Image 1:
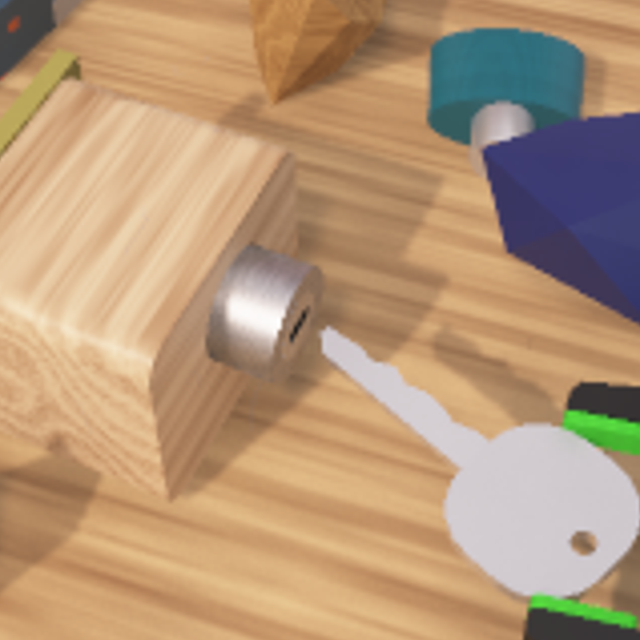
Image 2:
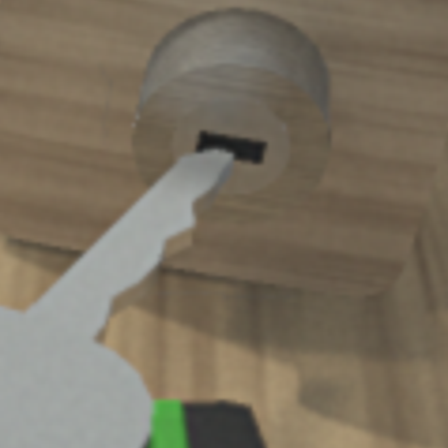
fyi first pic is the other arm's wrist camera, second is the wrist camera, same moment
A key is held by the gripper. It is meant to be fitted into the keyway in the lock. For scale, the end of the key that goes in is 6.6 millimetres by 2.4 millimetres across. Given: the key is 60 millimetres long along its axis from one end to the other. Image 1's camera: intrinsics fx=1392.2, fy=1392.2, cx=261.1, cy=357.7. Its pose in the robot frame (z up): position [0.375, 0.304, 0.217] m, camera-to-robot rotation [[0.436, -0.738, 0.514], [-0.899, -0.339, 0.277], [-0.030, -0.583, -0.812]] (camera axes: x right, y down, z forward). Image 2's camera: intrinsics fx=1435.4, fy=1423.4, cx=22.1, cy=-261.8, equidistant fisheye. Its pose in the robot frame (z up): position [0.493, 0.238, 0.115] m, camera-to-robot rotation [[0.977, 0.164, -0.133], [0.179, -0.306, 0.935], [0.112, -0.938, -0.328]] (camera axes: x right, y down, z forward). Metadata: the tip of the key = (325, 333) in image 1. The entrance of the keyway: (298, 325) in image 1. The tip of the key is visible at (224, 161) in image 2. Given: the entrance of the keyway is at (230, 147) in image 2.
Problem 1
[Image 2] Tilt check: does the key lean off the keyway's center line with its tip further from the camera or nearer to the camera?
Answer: Further
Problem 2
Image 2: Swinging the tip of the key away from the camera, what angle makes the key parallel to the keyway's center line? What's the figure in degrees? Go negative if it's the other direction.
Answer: -3
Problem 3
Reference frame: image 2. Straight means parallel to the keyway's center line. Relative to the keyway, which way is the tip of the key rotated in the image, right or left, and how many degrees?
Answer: Right, 22 degrees
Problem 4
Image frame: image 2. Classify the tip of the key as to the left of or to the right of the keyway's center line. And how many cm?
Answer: Left, 0.06 cm
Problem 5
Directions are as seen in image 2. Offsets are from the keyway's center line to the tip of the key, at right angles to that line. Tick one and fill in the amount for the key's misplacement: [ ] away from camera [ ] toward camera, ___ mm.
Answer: Toward camera, 1.8 mm
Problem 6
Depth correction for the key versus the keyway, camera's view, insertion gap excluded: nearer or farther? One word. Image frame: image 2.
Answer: farther
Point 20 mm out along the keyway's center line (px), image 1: (407, 366)
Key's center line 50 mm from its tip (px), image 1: (556, 525)
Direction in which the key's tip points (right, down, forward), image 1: [-0.67, -0.58, 0.45]
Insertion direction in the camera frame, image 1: [-0.90, -0.34, 0.28]
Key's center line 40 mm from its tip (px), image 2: (15, 379)
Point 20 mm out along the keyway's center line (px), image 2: (219, 263)
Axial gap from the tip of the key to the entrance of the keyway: 0.54 cm
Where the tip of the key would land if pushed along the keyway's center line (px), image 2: (226, 133)
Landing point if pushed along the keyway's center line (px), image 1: (296, 322)
